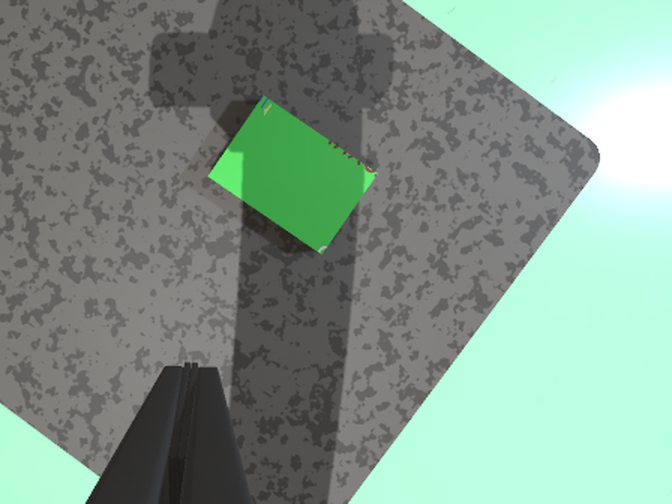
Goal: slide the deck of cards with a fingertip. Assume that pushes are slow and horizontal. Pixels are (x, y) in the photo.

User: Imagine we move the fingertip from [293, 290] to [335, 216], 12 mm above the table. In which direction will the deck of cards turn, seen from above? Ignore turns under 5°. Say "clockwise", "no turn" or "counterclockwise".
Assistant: counterclockwise
